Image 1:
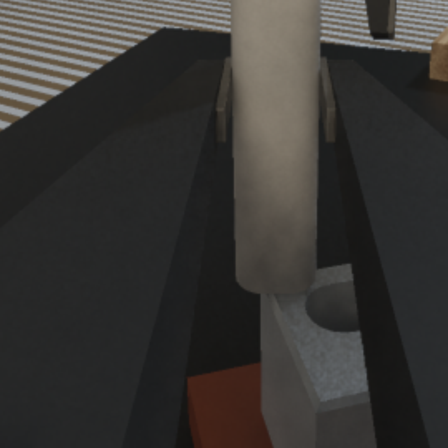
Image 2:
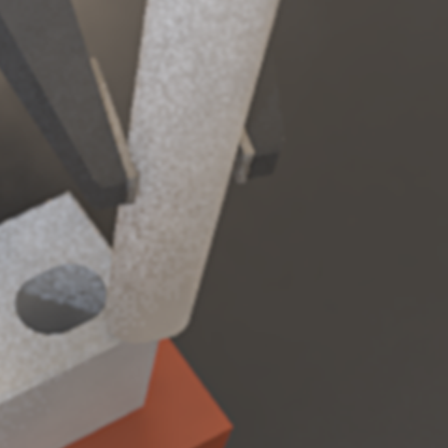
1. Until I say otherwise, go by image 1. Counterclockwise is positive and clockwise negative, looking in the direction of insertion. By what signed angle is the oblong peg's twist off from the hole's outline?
-16°

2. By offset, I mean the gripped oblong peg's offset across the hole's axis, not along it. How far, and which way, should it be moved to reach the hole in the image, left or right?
17.0 mm right

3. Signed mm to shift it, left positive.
-17.0 mm

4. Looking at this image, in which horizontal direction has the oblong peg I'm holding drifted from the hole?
To the left.

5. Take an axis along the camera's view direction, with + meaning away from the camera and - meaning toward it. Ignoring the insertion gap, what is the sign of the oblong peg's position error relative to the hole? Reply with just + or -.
+
